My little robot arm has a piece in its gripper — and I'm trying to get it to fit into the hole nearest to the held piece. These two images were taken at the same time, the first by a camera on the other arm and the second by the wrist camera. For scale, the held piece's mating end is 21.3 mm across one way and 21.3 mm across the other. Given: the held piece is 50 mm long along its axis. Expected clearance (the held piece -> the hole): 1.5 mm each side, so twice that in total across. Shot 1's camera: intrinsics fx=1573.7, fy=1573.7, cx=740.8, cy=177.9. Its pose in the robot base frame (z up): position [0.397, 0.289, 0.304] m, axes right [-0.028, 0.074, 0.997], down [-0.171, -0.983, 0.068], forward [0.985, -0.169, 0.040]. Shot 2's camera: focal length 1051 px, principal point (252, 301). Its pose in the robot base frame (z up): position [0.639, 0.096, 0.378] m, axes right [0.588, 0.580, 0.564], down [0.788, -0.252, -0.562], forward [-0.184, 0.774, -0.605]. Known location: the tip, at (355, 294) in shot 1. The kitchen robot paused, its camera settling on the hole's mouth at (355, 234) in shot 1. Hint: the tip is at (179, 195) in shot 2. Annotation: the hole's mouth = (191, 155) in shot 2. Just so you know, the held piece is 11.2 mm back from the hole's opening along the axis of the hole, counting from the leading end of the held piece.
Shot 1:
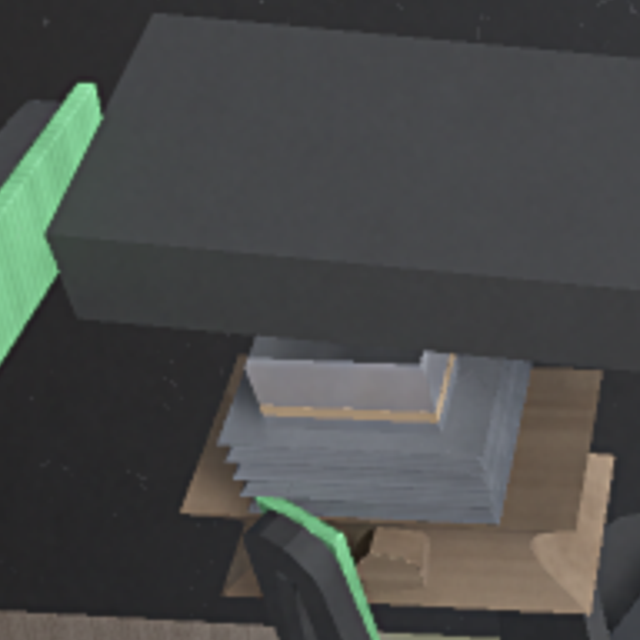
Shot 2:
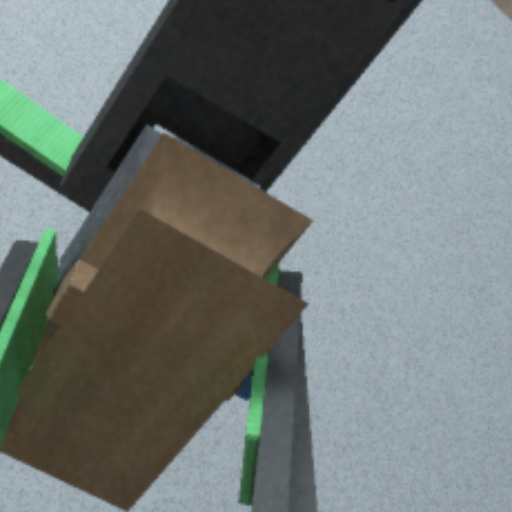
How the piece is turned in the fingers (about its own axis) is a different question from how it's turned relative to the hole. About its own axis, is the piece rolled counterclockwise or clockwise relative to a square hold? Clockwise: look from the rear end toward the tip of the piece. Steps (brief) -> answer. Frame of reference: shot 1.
Across its tip, its midline runs from (272, 291) to (438, 298)
Square in the fingers, that would run from (292, 262) to (420, 328)
So it's rolled about 28° clockwise
=> Clockwise

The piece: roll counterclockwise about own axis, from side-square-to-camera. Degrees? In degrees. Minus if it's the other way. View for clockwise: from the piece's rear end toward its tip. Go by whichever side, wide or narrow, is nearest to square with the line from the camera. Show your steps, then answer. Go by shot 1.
Across its tip, its midline runs from (272, 291) to (438, 298)
Square to the camera, that would run from (270, 320) to (437, 270)
So it's rolled about 26° counterclockwise
=> +26

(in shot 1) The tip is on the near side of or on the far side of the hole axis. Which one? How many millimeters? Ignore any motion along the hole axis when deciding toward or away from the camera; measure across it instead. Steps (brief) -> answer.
Shot 1: tip at (355, 294), hole at (355, 234)
Shot 2: tip at (179, 195), hole at (191, 155)
Let g be the gap along the axis, d the offset away from shot 1's camera, and s the offset to the right in shot 1
s ≈ -1.3 mm
In shot 1 it looks 7.1 mm out along the axis: 0.67 g - 0.74 d = 7.1
In shot 2 it looks 7.6 mm out along the axis: 0.58 g + 0.51 d - 0.64 s = 7.6
Solving: g = 11.2 mm, d = 0.5 mm
=> 0.5 mm to the far side

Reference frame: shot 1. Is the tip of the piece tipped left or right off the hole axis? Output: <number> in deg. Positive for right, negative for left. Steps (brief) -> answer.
Tip at (355, 294)
30 mm back along its center line: (399, 441)
If it were straight, that would be at (381, 436)
The difference has a component of 17.1 px right
At about 7.73 px/mm, that's 17.1 / 7.73 = 2.2 mm
Its rear end leans asin(2.2 / 30) = 4° that way, so its tip points left
=> -4

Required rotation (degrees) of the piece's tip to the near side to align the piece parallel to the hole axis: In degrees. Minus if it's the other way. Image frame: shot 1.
+3

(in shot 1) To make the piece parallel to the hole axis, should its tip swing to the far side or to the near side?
Near side

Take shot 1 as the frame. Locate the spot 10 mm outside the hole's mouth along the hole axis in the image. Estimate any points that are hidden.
(365, 290)

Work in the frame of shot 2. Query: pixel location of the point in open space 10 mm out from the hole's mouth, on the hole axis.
(183, 186)

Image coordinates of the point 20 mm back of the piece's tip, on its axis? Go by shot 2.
(163, 259)

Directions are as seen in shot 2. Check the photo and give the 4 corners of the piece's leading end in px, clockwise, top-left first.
(157, 125), (256, 183), (198, 259), (104, 207)

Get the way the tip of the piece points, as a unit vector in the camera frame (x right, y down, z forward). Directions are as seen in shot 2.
[0.08, -0.60, 0.79]

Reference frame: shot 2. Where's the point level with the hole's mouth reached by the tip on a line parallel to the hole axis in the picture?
(188, 160)

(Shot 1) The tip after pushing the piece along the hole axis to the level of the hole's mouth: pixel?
(343, 233)

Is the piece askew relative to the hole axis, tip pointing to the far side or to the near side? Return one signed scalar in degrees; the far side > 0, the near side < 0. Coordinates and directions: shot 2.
+5
